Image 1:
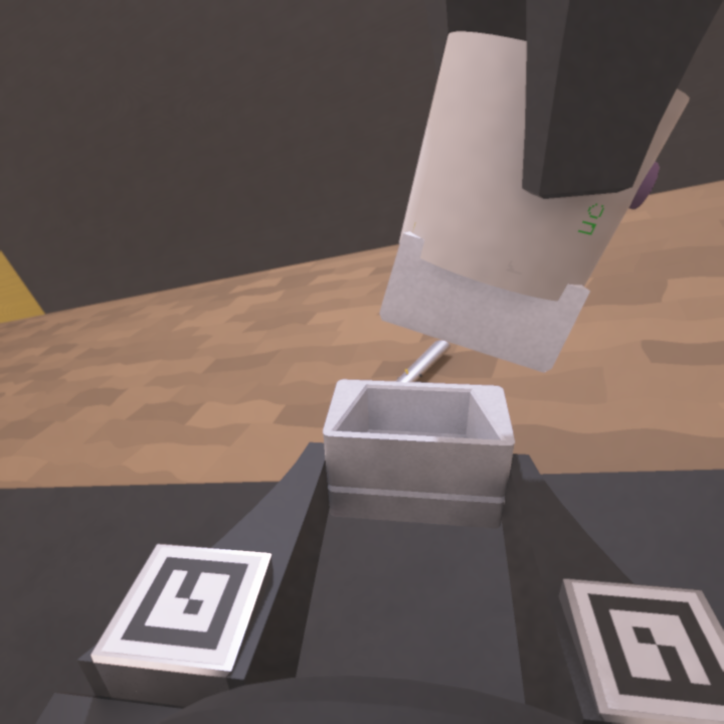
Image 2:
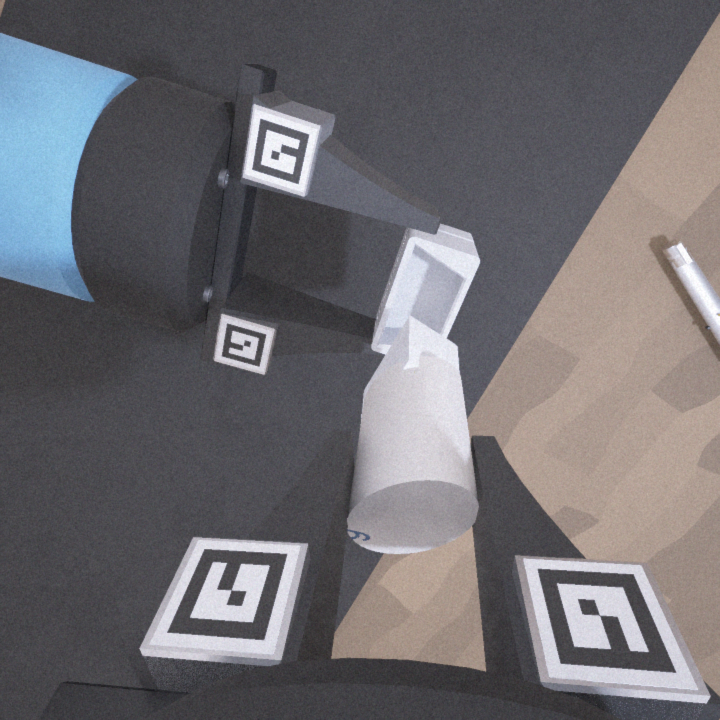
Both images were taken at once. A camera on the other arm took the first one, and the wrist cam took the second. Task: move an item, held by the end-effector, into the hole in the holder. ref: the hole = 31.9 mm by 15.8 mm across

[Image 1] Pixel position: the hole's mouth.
(417, 409)

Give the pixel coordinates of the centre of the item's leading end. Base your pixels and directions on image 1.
(462, 332)

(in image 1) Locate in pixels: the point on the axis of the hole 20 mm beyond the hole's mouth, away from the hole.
(420, 321)

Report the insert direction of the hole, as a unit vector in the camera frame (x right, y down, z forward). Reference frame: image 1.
[0.03, 0.86, 0.51]

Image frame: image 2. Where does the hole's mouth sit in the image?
(422, 306)

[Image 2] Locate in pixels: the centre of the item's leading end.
(411, 361)

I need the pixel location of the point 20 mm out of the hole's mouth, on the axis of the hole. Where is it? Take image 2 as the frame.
(423, 340)

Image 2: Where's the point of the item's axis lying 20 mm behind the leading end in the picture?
(410, 425)

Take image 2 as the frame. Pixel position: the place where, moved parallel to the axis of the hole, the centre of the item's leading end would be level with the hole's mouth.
(412, 329)

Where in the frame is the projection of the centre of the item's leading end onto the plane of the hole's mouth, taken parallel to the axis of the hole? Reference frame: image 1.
(455, 412)

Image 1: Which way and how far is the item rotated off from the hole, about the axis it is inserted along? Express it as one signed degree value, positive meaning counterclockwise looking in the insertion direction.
-5°

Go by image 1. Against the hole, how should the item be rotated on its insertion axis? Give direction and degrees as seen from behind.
Anticlockwise 5°

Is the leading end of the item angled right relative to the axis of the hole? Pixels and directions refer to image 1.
No

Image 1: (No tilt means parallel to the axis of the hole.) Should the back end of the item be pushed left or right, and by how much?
Left, 15°

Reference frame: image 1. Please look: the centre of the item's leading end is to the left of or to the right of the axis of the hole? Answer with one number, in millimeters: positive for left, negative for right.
-8

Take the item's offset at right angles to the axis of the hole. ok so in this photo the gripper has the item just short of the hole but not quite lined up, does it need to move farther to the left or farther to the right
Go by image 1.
farther to the left

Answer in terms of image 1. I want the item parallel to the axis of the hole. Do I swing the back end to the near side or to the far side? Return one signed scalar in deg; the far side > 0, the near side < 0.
-7

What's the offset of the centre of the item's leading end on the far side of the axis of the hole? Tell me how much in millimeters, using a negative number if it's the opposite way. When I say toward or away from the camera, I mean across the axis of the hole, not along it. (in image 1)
0

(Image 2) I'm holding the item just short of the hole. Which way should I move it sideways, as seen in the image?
Right.

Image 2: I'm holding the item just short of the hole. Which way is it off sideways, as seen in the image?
Left.

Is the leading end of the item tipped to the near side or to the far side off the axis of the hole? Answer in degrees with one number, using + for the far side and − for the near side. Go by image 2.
-17

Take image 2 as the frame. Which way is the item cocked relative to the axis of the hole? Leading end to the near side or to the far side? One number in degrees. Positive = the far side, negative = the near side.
-17
